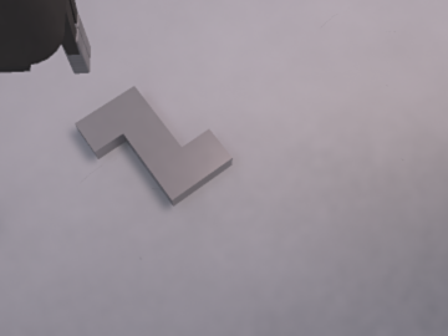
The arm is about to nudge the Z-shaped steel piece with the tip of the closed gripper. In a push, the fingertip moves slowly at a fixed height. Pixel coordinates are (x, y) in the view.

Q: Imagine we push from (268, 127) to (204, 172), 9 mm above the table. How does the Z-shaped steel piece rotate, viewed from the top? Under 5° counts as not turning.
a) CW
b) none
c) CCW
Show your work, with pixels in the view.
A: In the view, it goes mostly left.
The center of mass is at (153, 144).
The push's line passes below the center of mass.
Pushing left, below the center of mass, turns it clockwise.
Answer: a
